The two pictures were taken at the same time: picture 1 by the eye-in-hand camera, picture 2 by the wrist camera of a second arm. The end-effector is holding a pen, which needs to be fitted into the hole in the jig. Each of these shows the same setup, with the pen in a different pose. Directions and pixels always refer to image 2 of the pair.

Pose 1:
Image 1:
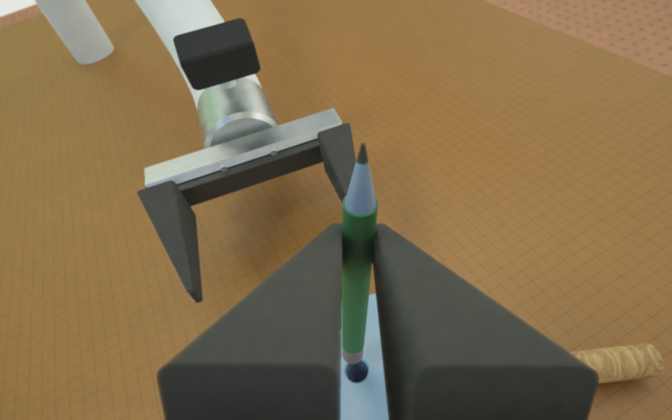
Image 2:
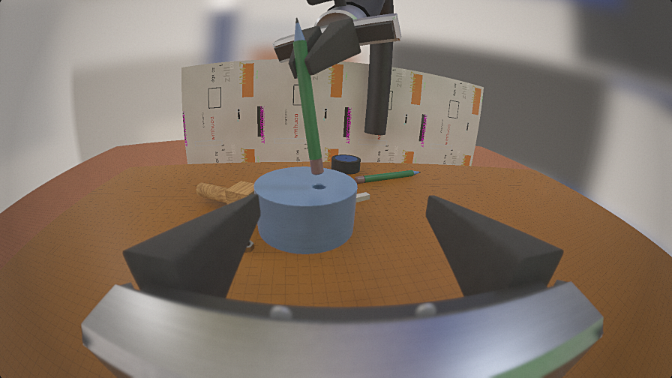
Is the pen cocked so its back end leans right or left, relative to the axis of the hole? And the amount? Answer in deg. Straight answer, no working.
10° left

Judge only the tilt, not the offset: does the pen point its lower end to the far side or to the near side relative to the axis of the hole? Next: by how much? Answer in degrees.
3° to the near side

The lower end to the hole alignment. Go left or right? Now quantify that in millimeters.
1 mm right

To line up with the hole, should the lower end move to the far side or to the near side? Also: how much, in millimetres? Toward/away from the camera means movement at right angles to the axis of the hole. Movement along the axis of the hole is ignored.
3 mm to the far side
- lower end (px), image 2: x=317, y=173
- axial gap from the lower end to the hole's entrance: 12 mm

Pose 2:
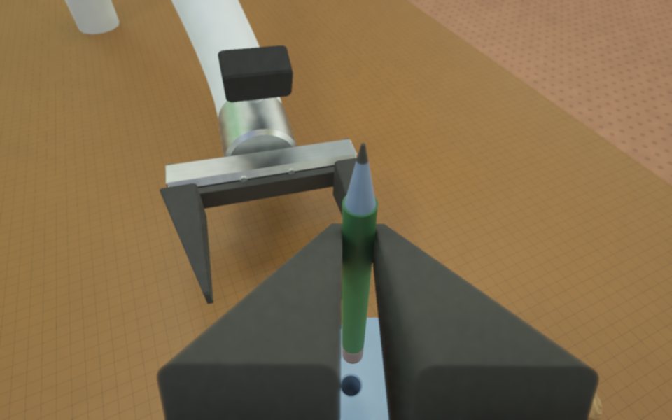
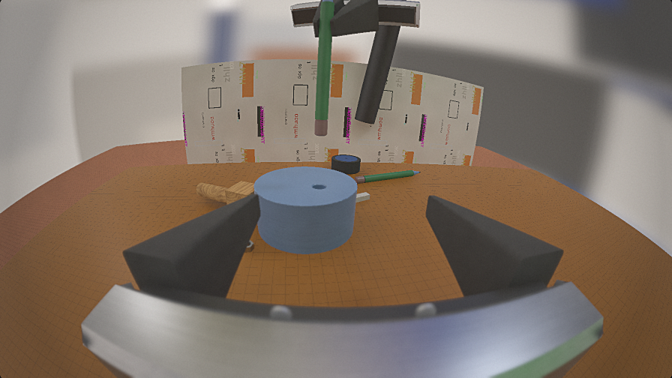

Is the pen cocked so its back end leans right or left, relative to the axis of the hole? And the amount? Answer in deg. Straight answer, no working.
0°

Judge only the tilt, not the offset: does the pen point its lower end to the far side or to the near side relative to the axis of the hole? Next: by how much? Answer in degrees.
0°

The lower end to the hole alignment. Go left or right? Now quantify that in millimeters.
0 mm

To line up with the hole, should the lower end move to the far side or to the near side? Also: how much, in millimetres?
0 mm
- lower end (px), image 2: x=320, y=135
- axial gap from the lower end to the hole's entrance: 42 mm

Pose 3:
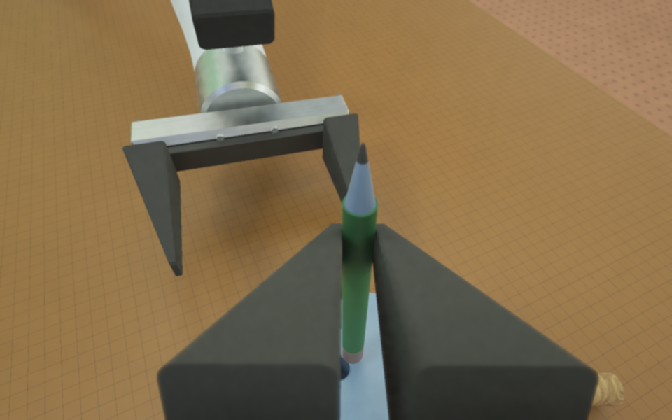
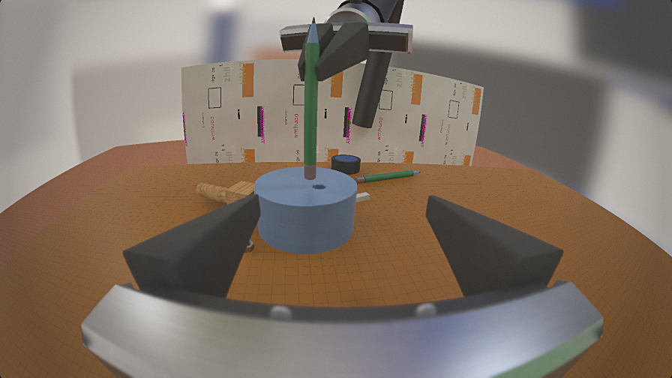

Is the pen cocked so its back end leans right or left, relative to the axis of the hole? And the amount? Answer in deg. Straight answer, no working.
1° left

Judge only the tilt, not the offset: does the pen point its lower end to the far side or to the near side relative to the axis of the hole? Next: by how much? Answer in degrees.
2° to the far side

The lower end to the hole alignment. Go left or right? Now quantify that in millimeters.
7 mm right

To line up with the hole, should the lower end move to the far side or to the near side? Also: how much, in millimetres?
1 mm to the far side
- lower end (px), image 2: x=310, y=178
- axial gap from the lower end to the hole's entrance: 7 mm
